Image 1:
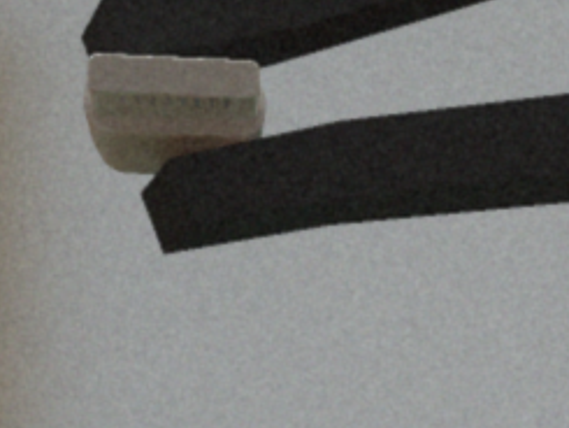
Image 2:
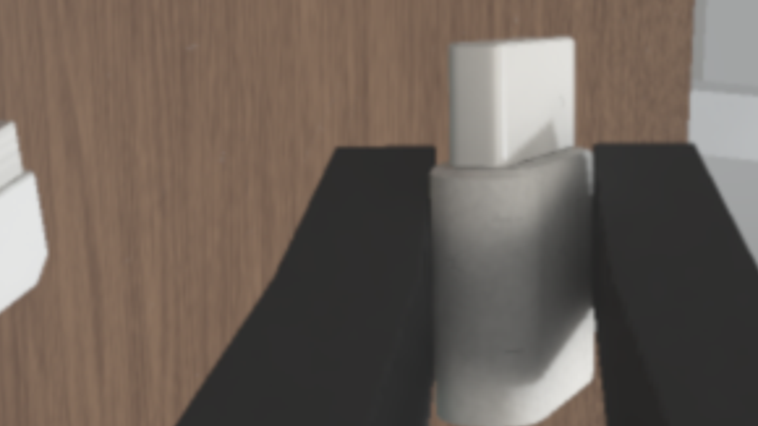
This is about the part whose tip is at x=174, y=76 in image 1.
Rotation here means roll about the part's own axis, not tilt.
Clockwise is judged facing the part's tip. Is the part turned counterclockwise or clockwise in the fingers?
clockwise

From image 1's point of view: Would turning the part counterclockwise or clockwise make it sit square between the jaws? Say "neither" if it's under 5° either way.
counterclockwise
